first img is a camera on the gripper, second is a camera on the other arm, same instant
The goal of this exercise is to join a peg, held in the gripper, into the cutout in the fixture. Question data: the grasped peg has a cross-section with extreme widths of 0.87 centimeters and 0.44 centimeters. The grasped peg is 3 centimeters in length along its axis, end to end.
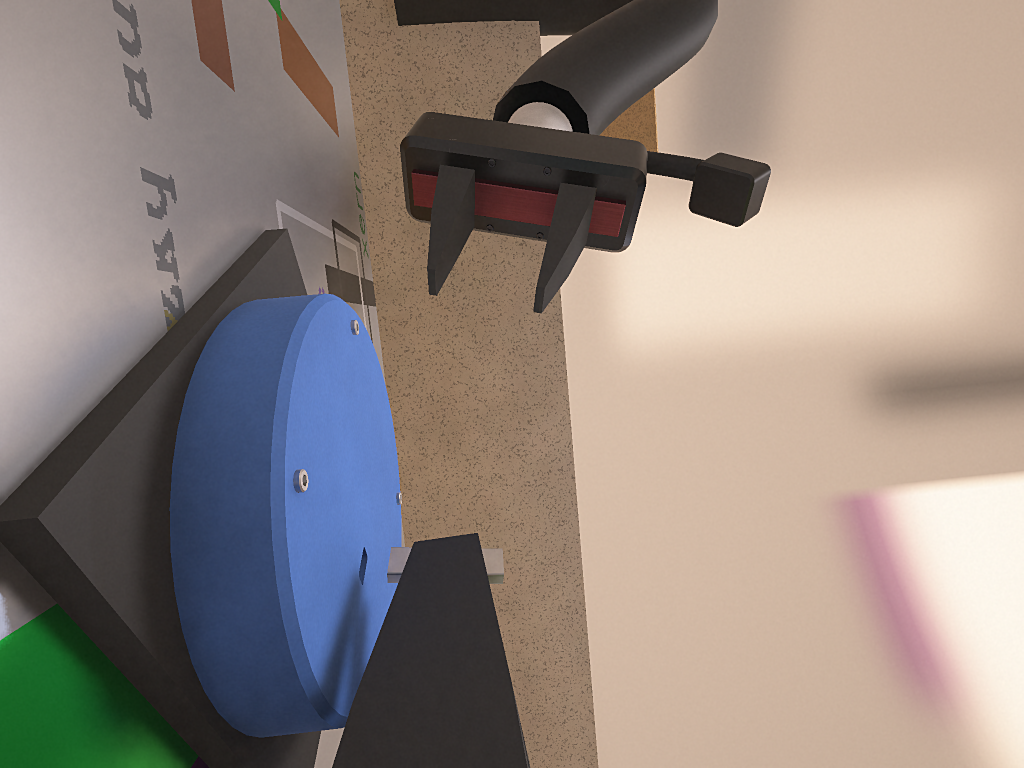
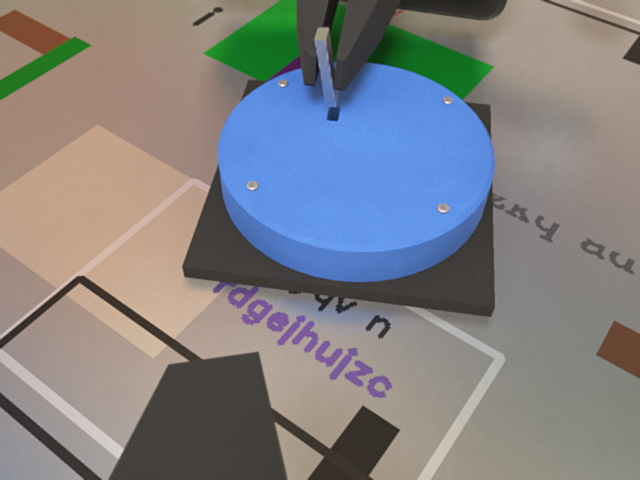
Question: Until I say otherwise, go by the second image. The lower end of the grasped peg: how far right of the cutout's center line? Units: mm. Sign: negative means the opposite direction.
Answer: -0.8

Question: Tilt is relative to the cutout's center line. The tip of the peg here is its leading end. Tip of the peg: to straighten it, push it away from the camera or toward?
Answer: Away

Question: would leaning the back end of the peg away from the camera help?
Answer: no

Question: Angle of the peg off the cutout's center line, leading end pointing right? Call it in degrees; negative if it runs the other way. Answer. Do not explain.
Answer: 9

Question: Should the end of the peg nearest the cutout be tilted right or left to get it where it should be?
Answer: left
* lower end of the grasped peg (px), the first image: (389, 564)
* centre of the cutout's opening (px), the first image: (363, 565)
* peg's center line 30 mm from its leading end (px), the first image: (502, 565)
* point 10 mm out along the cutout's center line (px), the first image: (401, 561)
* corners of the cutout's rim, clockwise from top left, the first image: (363, 545), (367, 557), (362, 586), (358, 574)
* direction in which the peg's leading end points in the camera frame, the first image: [-0.99, -0.05, -0.11]
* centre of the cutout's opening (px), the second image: (333, 113)
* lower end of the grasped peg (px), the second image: (332, 100)
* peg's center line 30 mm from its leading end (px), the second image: (321, 33)
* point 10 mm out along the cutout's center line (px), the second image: (334, 93)
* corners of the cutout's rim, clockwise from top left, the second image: (329, 106), (340, 107), (338, 121), (326, 120)
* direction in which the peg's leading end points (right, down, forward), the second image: [0.14, 0.67, 0.73]
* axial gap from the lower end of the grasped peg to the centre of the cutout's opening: 6.7 mm
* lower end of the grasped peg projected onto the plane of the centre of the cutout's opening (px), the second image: (331, 113)
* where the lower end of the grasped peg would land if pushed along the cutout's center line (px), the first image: (364, 567)

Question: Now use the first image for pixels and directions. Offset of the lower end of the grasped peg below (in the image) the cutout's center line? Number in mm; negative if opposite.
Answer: 0.4

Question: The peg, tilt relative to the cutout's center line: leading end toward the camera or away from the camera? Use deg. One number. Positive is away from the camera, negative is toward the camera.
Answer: -7
